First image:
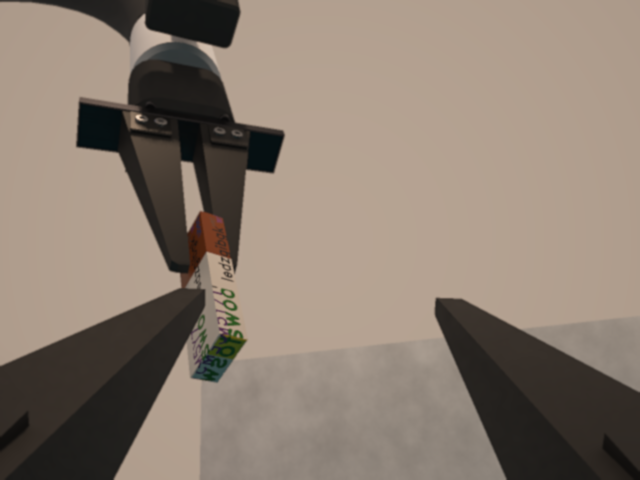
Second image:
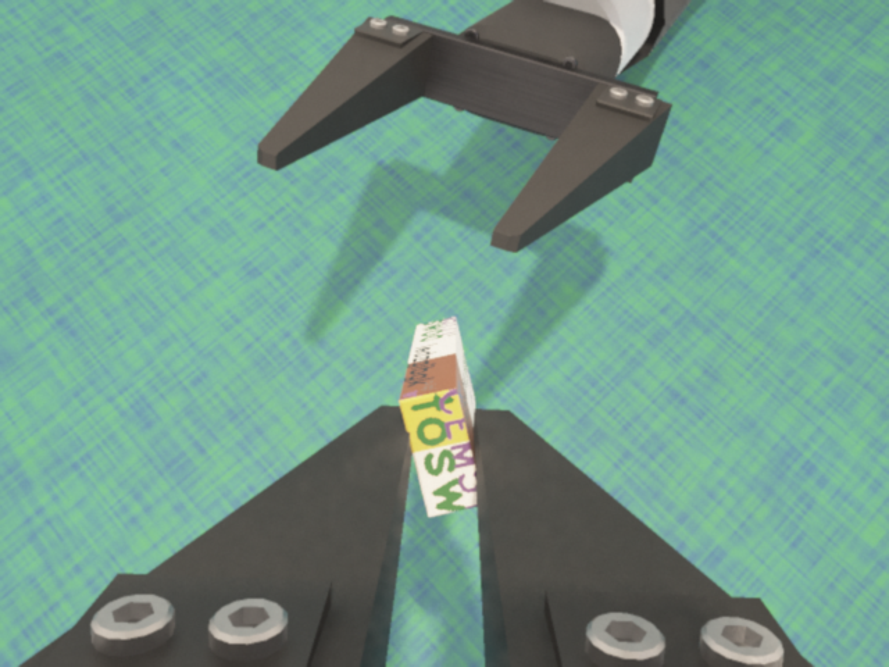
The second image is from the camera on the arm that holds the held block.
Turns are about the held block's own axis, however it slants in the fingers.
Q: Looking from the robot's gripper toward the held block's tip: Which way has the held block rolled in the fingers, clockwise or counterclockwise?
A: Counterclockwise

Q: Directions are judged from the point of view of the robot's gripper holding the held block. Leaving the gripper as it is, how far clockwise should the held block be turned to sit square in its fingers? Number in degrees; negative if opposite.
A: 15

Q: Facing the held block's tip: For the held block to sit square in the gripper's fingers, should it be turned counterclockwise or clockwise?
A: Counterclockwise

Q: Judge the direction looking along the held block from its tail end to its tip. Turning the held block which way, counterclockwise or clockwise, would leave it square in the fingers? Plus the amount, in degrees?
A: 15 deg clockwise

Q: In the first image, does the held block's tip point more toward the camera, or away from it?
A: Toward
